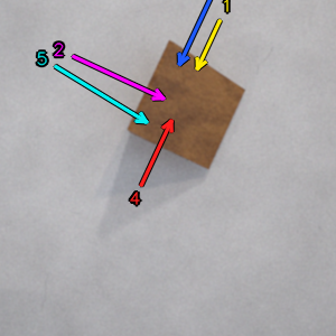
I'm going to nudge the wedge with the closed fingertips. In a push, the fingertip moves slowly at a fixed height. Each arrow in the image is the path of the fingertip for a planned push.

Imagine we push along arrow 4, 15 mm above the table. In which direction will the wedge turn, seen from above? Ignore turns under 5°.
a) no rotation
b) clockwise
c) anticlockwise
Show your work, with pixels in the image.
The push goes from (141, 185) to (171, 121).
In the image, it goes mostly up.
The center of mass is at (178, 104).
The push's line passes through the center of mass.
Pushing up, through the center of mass, slides it with almost no turn.
Answer: a
